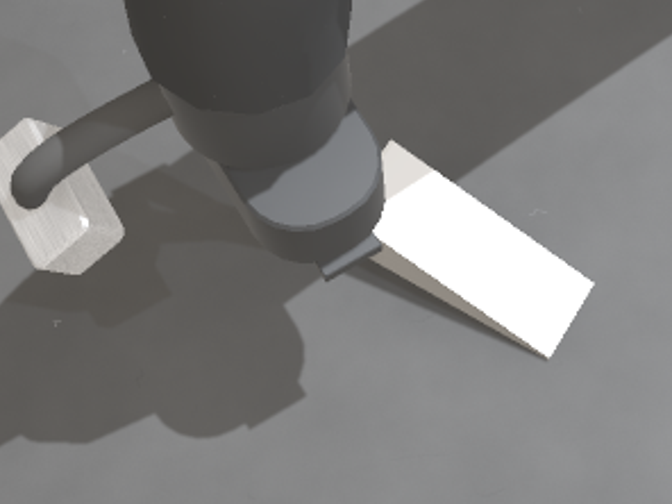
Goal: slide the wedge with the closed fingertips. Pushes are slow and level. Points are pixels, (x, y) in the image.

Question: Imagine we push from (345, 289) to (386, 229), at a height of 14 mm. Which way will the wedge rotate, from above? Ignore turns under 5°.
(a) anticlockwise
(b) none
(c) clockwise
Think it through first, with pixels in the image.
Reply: In the image, it goes mostly up.
The center of mass is at (440, 238).
The push's line passes left of the center of mass.
Pushing up, left of the center of mass, turns it clockwise.
Answer: c
